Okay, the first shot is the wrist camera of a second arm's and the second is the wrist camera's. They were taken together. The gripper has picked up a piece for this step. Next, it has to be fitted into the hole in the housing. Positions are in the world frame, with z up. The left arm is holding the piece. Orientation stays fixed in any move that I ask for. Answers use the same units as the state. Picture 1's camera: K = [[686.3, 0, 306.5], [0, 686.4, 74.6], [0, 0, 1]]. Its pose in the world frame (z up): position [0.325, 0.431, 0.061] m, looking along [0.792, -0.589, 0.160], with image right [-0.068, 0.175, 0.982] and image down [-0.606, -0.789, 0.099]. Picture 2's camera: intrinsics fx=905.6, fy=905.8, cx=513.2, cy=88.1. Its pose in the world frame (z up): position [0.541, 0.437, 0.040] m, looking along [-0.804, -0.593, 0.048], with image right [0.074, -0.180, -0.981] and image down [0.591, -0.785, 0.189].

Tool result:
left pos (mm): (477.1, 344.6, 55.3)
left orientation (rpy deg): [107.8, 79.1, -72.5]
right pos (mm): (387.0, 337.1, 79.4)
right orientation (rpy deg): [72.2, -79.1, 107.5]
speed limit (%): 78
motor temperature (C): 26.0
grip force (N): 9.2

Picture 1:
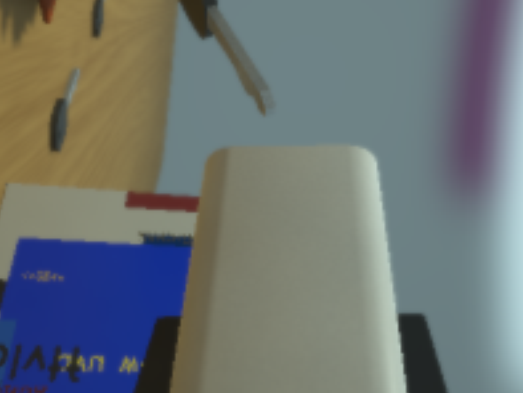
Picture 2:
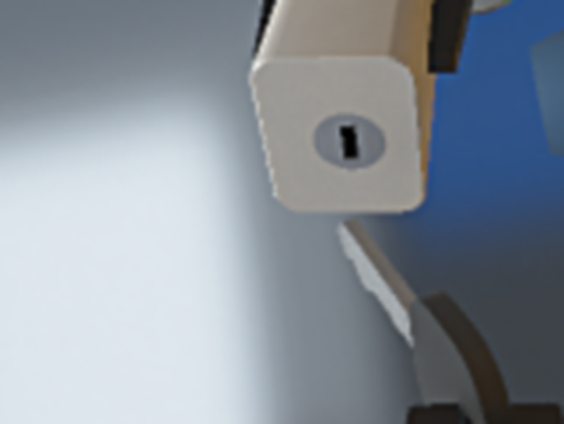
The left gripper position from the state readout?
(477.1, 344.6, 55.3)
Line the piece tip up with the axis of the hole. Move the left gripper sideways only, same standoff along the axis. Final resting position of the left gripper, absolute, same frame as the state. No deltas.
(476.9, 341.5, 59.1)
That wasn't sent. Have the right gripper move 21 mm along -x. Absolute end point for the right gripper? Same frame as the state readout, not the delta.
(366.0, 337.1, 79.4)
